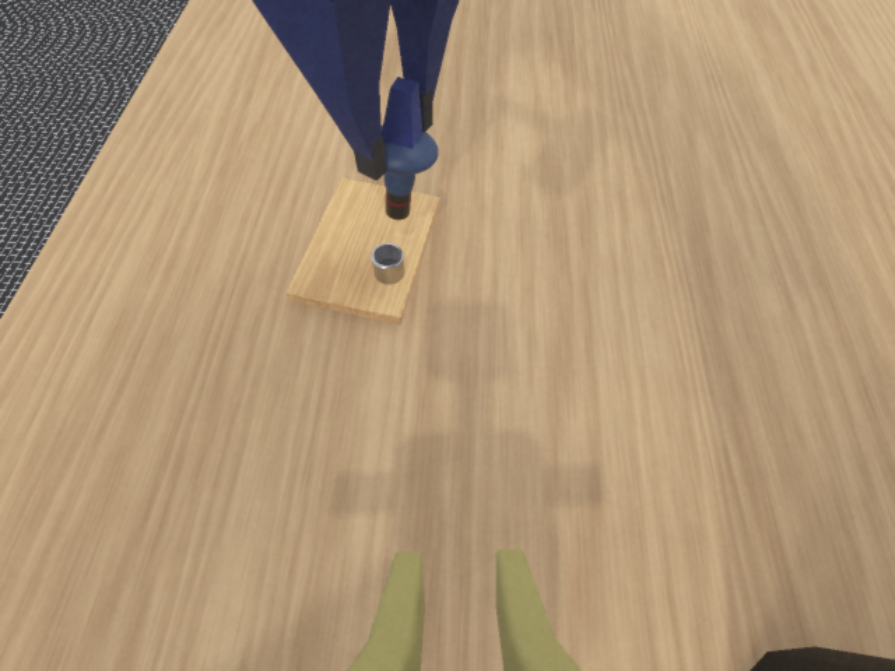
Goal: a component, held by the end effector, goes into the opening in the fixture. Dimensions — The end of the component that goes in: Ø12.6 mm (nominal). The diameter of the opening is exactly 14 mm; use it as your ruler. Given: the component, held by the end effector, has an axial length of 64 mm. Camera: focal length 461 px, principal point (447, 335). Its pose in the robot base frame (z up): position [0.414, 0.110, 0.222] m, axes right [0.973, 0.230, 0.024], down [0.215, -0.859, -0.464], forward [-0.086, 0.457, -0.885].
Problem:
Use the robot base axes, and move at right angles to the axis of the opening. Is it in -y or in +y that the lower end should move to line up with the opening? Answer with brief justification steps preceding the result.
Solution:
Move right ≈ -8.2 mm, along [0.93, 0.38, 0.00]
Move away from the camera ≈ -11.8 mm, along [-0.38, 0.93, 0.00]
y: -8.2 × 0.38 + -11.8 × 0.93 = -14.1 mm
=> -y

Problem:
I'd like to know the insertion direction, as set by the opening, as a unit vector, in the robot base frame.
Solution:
[0.00, 0.00, -1.00]

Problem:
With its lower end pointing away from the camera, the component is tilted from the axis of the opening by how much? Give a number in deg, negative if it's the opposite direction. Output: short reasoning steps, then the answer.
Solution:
Lower end at (397, 212)
50 mm back along its center line: (402, 117)
If it were straight, that would be at (388, 127)
The difference has a component of 11.0 px away from the camera
At about 1.6 px/mm, that's 11.0 / 1.6 = 6.9 mm
Its tail end leans asin(6.9 / 50) = 8° that way, so its lower end points towards the camera
=> -8

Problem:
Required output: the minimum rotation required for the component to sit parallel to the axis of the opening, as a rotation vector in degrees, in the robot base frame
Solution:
[10, -4, 0]

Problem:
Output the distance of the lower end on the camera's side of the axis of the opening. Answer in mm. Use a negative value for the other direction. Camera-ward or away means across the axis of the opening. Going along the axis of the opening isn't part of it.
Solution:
-11.8

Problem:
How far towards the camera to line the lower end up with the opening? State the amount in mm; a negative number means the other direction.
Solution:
11.8

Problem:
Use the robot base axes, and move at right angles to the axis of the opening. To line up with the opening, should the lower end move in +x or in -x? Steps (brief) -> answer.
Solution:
Move right ≈ -8.2 mm, along [0.93, 0.38, 0.00]
Move away from the camera ≈ -11.8 mm, along [-0.38, 0.93, 0.00]
x: -8.2 × 0.93 + -11.8 × -0.38 = -3.1 mm
=> -x

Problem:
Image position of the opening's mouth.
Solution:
(387, 254)

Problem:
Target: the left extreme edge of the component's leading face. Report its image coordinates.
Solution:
(385, 212)

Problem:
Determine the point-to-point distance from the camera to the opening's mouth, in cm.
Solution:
25.2 cm

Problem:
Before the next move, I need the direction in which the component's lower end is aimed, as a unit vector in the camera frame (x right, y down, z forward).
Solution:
[-0.13, 0.59, 0.80]

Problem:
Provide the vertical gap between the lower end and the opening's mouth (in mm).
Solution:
18.6 mm

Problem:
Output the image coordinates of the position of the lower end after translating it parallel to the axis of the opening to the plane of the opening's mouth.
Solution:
(400, 236)
